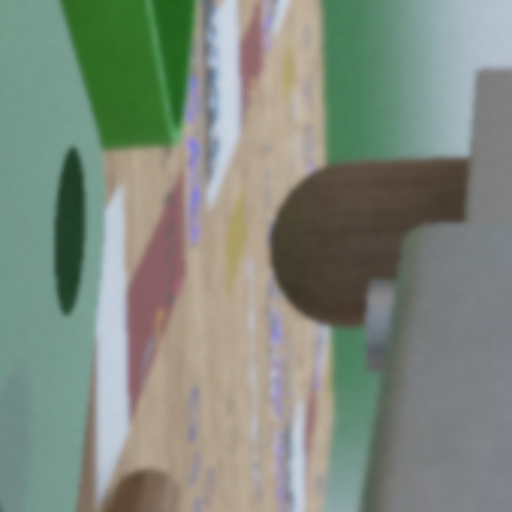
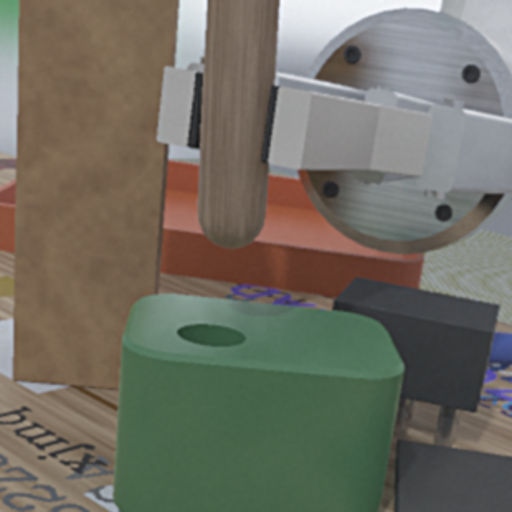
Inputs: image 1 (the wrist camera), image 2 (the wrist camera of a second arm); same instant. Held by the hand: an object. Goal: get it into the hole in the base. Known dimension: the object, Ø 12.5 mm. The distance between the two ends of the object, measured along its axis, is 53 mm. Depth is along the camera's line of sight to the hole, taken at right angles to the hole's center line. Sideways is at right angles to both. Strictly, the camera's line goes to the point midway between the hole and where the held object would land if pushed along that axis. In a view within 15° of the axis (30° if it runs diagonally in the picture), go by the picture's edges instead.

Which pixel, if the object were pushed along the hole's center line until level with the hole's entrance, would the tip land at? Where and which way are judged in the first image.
(61, 262)

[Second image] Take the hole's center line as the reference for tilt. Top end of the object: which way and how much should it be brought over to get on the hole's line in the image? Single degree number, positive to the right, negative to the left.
2.4°

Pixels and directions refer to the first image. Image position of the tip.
(270, 246)

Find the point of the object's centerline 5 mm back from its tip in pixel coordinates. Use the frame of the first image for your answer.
(333, 243)

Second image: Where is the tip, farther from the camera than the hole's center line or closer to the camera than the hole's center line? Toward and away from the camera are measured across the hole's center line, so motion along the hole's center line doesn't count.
Farther

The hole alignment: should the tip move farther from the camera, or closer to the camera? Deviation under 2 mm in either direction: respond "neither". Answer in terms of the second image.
Closer

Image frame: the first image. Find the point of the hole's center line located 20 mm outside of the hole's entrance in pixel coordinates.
(319, 211)

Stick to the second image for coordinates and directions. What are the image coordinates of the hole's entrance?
(211, 335)

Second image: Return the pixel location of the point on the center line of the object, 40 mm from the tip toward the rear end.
(242, 16)

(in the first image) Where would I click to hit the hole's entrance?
(70, 230)

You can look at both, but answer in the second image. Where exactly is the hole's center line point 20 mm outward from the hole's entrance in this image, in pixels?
(221, 230)

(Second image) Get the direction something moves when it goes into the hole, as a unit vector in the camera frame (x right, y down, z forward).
[-0.14, 0.92, 0.36]

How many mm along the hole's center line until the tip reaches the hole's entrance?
16 mm

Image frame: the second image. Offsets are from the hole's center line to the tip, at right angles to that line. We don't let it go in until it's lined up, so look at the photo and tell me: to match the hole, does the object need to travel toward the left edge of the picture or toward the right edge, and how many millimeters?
Toward the left edge, 2 mm

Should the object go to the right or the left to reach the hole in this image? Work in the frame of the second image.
The left

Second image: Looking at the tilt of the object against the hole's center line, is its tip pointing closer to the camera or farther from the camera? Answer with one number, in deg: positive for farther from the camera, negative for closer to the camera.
-0.6

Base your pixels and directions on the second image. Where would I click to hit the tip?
(229, 246)

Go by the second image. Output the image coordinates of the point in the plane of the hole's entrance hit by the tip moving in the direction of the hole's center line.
(221, 330)

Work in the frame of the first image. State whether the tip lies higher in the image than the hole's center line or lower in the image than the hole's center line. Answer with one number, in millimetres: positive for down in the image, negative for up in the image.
+2

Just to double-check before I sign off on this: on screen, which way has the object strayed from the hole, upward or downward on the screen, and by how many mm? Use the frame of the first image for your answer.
Downward, 2 mm

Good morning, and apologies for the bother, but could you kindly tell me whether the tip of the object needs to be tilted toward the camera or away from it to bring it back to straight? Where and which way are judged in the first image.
Away

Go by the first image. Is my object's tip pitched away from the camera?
No.
